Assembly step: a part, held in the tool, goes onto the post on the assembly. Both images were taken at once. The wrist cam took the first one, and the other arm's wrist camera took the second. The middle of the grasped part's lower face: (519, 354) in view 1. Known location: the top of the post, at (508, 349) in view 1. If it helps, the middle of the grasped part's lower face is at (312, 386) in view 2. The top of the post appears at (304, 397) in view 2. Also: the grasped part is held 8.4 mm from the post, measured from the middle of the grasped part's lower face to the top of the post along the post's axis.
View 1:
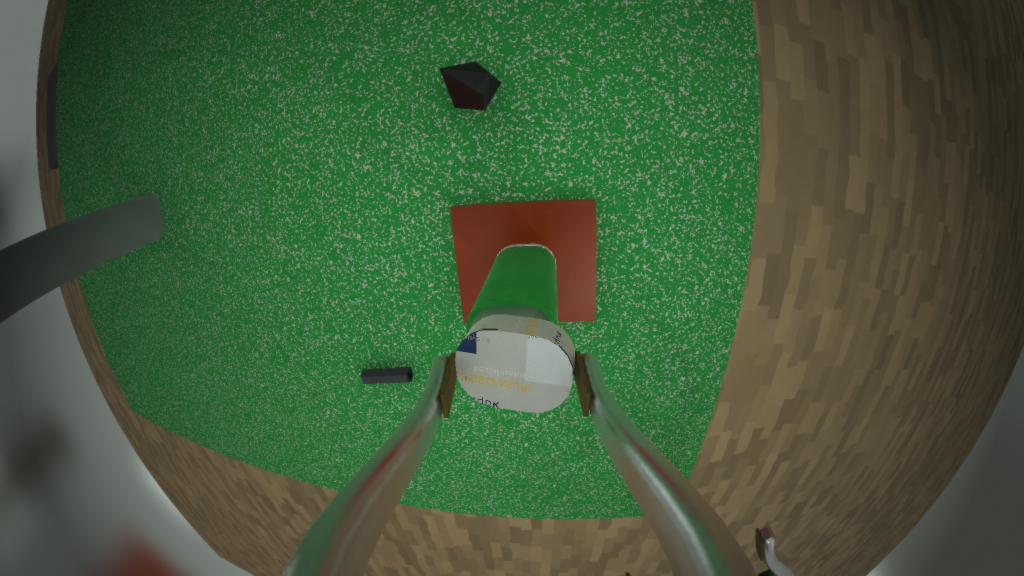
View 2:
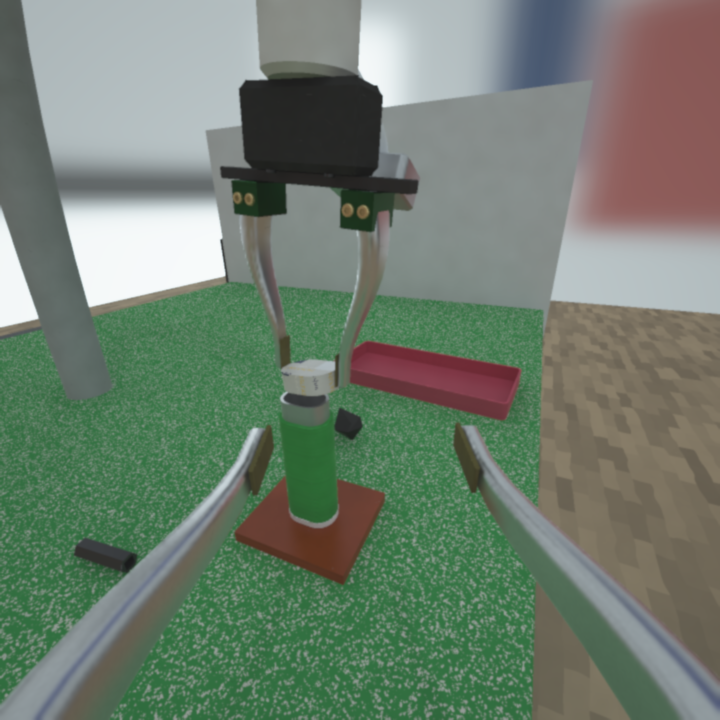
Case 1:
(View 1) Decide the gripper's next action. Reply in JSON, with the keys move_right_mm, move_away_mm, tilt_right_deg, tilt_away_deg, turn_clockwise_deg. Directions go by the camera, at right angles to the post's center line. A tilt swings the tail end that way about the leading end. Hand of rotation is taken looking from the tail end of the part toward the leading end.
{"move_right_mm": -4.5, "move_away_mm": 3.9, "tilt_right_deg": 7, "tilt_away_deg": 1, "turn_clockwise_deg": -6}
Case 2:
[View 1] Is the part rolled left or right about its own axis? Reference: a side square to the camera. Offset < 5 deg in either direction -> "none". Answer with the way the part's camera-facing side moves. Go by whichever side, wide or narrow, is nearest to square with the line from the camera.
left
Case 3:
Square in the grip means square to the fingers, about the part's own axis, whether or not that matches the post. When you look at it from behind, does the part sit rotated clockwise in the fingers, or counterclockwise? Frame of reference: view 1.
clockwise
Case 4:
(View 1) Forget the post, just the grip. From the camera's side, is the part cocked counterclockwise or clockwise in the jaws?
clockwise
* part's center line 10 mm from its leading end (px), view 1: (514, 368)
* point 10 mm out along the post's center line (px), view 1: (505, 363)
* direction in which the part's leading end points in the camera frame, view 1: [0.21, -0.32, 0.92]
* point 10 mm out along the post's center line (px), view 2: (303, 384)
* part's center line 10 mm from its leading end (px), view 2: (310, 371)
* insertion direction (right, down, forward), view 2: [0.01, 0.92, 0.39]
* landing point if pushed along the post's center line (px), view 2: (313, 397)
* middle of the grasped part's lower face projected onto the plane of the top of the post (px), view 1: (521, 342)
